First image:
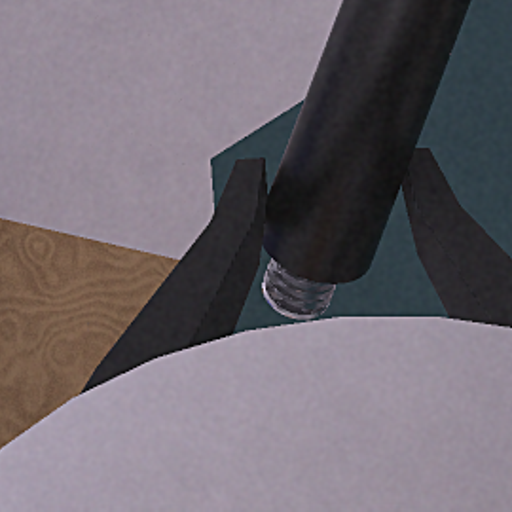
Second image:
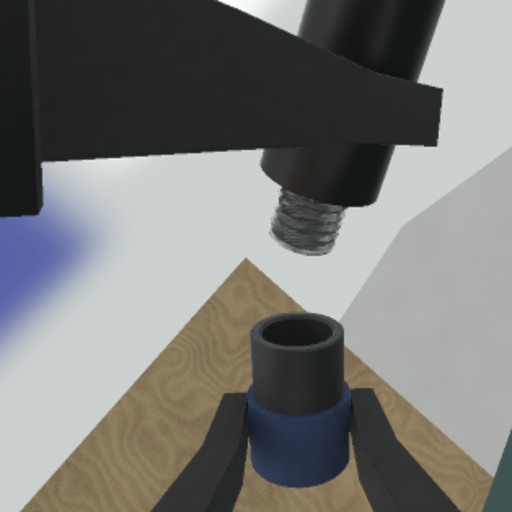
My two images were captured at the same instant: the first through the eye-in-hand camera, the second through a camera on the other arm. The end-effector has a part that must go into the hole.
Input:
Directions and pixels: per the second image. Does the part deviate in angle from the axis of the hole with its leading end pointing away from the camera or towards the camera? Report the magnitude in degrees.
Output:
Away, 12 degrees
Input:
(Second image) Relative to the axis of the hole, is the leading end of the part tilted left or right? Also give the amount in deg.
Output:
Left, 17 degrees
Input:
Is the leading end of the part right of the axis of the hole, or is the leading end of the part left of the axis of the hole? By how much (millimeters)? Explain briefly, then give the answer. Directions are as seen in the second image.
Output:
Leading end at (300, 239), hole at (297, 329)
Gap along the axis ≈ 21.9 mm
Pushed straight in, it lands at (302, 327)
Its miss has a component of 5.6 px right
Scale that way ≈ 4.19 px/mm
Offset = 5.6 / 4.19 = 1.3 mm
Final answer: Right, 1.3 mm
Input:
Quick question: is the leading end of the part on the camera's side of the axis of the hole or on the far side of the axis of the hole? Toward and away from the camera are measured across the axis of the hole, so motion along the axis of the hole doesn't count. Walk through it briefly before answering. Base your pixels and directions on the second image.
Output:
The second image: leading end at (300, 239), hole at (297, 329)
The first image: leading end at (294, 294), hole at (300, 371)
Let g be the gap along the axis, d the offset away from the second image's camera, and s the offset to the right in the second image
s ≈ 1.3 mm
In the second image it looks 20.5 mm out along the axis: 0.91 g + 0.41 d = 20.5
In the first image it looks 0.2 mm across the axis (right is positive): -0.65 d + 0.76 s = 0.2
Solving: g = 22.0 mm, d = 1.2 mm
Final answer: Far side
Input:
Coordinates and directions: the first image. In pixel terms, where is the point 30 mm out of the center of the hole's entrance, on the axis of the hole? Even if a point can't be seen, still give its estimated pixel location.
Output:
(292, 272)
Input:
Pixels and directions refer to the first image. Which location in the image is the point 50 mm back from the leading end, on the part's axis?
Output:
(367, 102)
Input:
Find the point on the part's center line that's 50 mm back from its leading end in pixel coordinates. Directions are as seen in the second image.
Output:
(373, 8)
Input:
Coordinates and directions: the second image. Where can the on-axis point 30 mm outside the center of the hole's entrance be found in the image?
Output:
(293, 205)
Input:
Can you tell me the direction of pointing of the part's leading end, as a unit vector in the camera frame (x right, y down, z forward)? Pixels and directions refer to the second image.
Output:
[-0.28, 0.84, 0.47]
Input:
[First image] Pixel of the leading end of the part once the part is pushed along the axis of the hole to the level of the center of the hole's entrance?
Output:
(300, 364)
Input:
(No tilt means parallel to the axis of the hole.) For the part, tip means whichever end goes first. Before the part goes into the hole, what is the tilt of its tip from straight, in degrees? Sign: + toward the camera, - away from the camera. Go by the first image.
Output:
+2°
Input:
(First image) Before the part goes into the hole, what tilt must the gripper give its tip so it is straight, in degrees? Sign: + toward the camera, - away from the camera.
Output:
-2°
